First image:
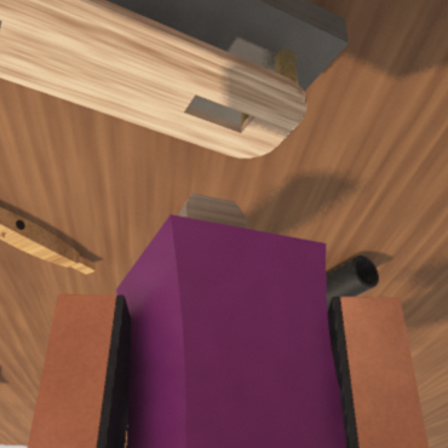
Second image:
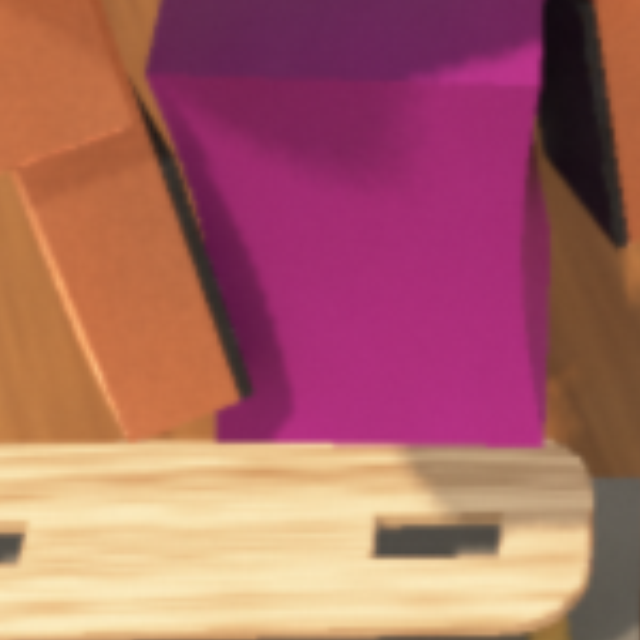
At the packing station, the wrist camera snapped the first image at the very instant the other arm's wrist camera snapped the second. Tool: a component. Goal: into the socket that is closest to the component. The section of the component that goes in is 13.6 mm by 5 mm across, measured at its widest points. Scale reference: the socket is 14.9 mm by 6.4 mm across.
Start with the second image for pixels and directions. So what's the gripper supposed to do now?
Swing the component's tail end 5.3° to the left, pivoting on its tip. Shift the component 1.2 mm to the right and 2.1 mm further from the camera. Then guide it straight in.

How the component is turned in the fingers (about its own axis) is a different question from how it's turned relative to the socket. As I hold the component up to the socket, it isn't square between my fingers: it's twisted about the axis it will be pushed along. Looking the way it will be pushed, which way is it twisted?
Clockwise

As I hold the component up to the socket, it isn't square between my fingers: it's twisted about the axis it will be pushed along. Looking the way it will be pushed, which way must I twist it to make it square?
Counterclockwise
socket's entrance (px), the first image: (219, 114)
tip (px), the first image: (210, 202)
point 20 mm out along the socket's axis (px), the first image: (218, 188)
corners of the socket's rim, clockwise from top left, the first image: (195, 94), (255, 117), (241, 133), (183, 112)
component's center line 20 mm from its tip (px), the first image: (218, 288)
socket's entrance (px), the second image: (436, 535)
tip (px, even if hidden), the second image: (400, 431)
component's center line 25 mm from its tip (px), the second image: (385, 264)
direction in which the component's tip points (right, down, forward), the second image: [-0.07, 0.64, 0.77]
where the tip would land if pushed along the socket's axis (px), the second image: (429, 552)
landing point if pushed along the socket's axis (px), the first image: (212, 120)
